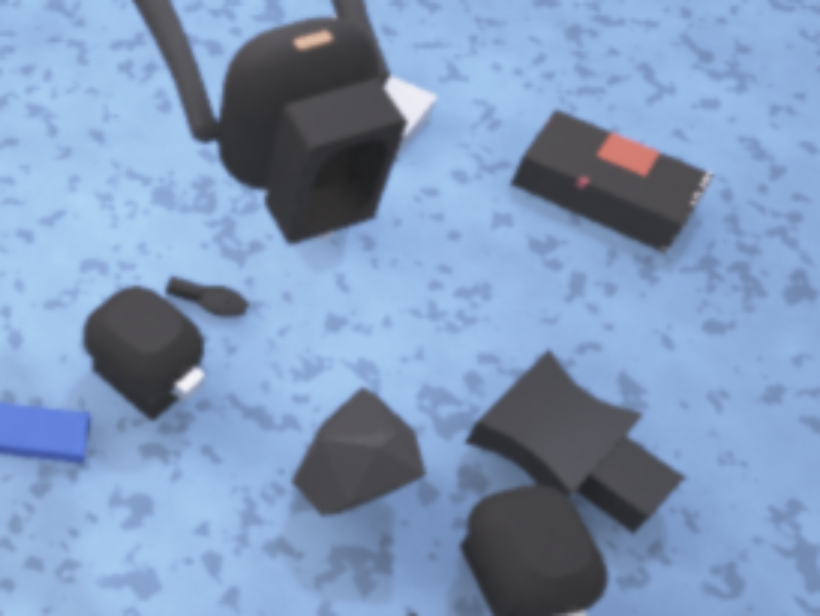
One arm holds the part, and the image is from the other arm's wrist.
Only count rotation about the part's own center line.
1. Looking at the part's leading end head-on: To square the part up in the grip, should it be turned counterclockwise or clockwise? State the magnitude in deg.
6.4° counterclockwise
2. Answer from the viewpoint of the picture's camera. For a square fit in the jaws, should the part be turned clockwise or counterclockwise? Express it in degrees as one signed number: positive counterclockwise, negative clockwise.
6.4
